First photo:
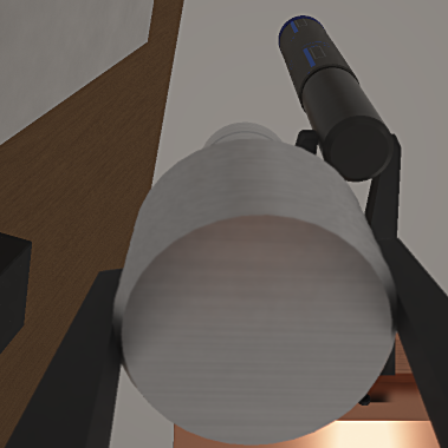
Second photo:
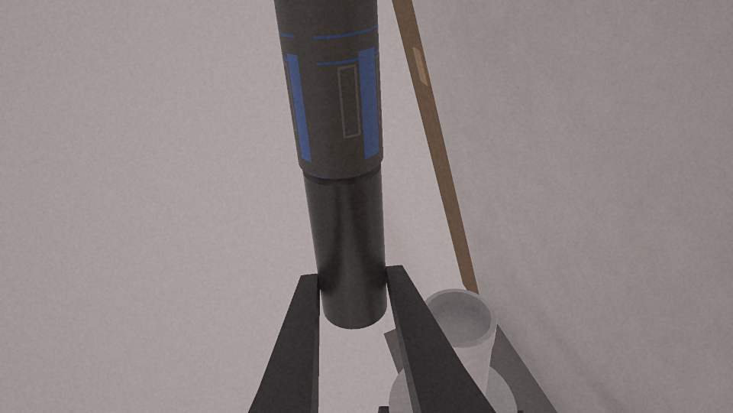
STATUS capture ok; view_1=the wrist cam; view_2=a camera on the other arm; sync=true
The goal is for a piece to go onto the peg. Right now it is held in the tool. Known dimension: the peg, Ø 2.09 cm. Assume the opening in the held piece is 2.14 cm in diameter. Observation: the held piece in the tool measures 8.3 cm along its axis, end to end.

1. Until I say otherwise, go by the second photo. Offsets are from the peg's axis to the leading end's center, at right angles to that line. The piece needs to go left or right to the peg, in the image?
Left
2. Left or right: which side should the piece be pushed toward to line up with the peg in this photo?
left
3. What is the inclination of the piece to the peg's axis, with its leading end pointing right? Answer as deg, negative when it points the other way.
-1
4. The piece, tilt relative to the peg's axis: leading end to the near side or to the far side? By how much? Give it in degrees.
3 degrees to the near side
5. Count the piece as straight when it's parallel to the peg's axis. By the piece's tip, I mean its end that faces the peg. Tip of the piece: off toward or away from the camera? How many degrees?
Toward, 3°
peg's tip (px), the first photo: [359, 152]
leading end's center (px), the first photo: [244, 164]
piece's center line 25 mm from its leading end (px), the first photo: [247, 200]
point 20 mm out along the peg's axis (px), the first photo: [374, 180]
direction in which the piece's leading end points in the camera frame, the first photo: [-0.07, -0.35, 0.94]
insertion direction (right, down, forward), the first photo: [-0.08, -0.39, 0.92]
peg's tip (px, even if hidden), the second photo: [355, 309]
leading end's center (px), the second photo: [457, 315]
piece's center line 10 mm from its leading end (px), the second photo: [456, 335]
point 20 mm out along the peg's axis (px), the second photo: [359, 350]
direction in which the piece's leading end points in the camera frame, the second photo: [-0.07, -0.81, -0.58]
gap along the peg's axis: 4.1 mm
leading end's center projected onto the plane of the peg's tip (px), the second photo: [458, 306]
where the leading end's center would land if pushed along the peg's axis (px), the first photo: [243, 158]
